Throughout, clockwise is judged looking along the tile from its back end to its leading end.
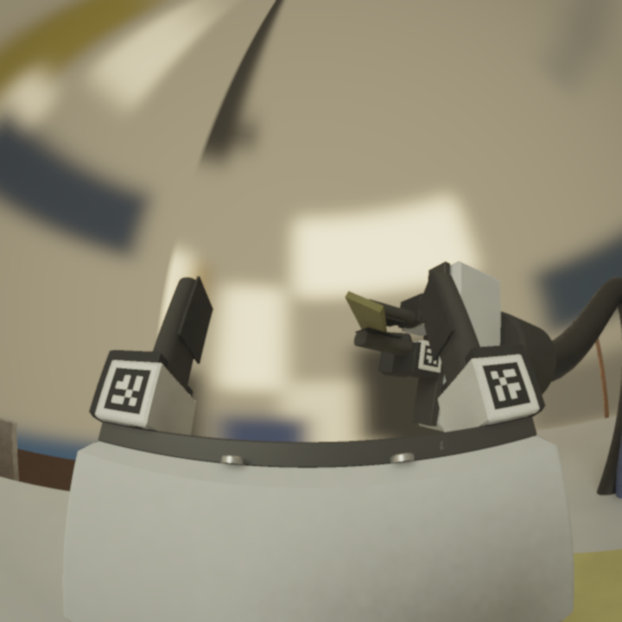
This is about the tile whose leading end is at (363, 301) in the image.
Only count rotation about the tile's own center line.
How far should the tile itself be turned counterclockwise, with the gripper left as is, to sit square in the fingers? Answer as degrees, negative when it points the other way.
-18.8
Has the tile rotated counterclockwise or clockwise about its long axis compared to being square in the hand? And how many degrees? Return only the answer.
18.8° counterclockwise
